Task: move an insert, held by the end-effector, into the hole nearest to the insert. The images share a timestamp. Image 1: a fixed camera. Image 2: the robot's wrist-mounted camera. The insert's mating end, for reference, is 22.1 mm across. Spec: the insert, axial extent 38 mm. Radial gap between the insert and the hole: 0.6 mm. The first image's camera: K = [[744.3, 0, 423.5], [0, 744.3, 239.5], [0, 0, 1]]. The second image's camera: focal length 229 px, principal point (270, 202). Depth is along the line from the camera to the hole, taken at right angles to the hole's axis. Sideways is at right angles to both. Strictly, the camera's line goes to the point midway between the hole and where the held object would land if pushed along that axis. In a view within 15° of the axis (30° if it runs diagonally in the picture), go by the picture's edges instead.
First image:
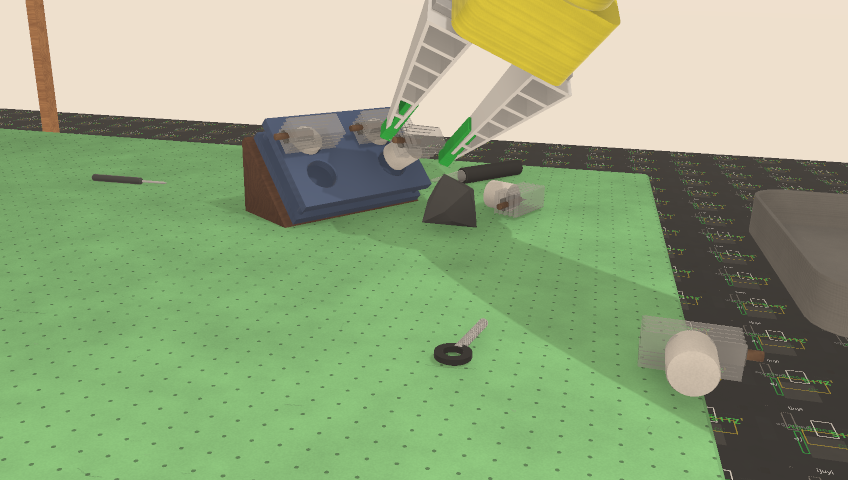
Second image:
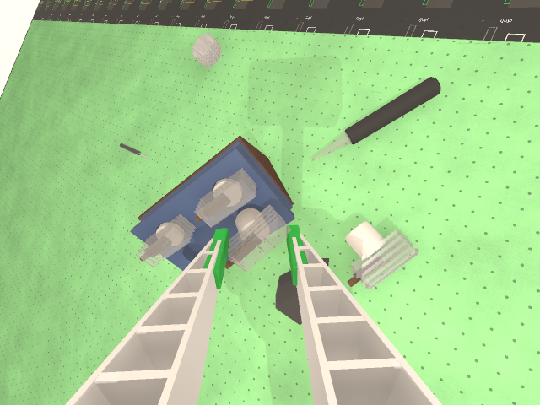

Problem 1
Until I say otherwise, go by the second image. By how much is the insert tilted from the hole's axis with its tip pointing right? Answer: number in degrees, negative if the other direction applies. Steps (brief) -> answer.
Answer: Tip at (248, 219)
30 mm back along its center line: (259, 240)
If it were straight, that would be at (246, 243)
The difference has a component of 12.3 px right
At about 1.42 px/mm, that's 12.3 / 1.42 = 8.7 mm
Its back end leans asin(8.7 / 30) = 17° that way, so its tip points left
Answer: -17
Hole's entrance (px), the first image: (392, 162)
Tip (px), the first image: (392, 158)
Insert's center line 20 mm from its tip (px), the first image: (411, 146)
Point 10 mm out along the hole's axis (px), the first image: (398, 155)
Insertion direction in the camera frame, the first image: [-0.50, 0.47, 0.73]
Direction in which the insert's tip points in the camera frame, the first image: [-0.74, 0.39, 0.55]
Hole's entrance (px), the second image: (251, 216)
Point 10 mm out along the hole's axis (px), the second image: (250, 223)
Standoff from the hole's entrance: 4.6 mm
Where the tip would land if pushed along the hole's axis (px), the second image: (248, 216)
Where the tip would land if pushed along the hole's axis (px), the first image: (390, 161)
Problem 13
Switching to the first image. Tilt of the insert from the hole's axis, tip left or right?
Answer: Left
